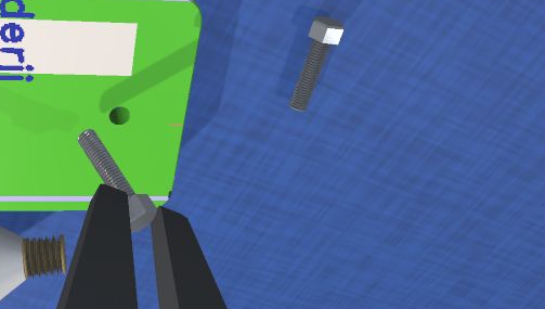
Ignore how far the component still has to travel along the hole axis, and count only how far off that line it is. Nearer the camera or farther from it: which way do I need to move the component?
Nearer the camera.

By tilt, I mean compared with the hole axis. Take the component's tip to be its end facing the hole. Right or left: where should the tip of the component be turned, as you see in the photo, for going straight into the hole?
right

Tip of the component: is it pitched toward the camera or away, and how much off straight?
Toward, 23°

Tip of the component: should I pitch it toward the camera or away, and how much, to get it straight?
Away, 23°

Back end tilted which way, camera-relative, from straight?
Away from the camera.

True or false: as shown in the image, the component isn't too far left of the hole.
False

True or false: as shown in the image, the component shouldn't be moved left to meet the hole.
True
